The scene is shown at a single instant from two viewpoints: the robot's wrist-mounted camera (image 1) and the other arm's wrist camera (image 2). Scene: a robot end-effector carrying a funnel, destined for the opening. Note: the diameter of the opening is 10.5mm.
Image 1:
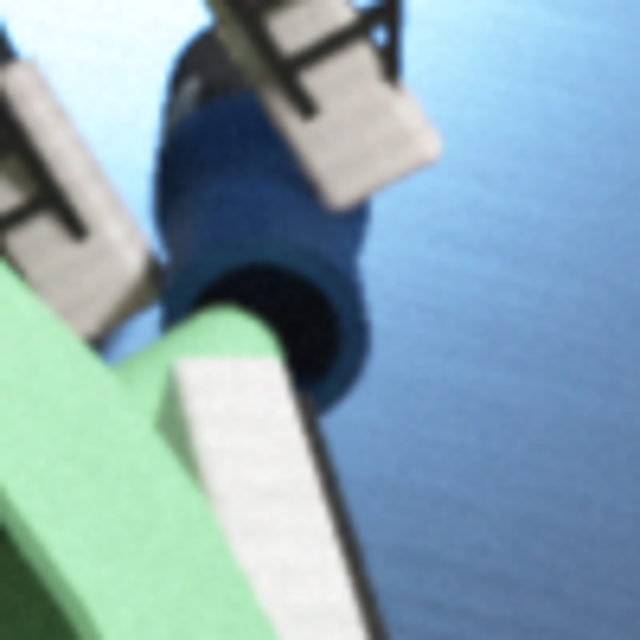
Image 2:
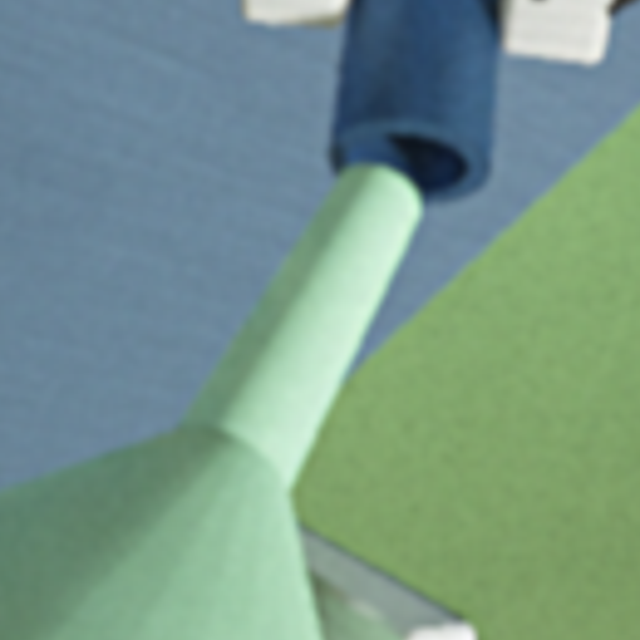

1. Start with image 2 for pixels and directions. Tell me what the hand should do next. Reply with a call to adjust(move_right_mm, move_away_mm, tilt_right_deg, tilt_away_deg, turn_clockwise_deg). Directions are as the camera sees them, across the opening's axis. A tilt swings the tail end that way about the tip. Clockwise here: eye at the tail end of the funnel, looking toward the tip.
adjust(2.4, 0.5, 17, 13, 0)
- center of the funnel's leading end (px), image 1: x=229, y=362
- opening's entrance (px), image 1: x=263, y=334
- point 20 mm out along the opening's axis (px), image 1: x=266, y=445
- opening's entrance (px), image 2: x=409, y=164
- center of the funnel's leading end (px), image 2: x=377, y=197
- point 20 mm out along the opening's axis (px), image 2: x=388, y=379
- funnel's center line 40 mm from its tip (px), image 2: x=152, y=600
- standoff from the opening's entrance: 3.8 mm
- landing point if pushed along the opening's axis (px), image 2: x=381, y=159
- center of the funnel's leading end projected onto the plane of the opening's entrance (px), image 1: x=229, y=343

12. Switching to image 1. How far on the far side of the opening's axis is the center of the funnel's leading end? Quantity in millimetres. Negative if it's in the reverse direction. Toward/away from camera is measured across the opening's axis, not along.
0.8

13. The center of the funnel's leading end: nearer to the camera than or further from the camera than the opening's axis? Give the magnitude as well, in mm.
further, 0.8 mm

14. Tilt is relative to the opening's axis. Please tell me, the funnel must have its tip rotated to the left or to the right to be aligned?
To the left.
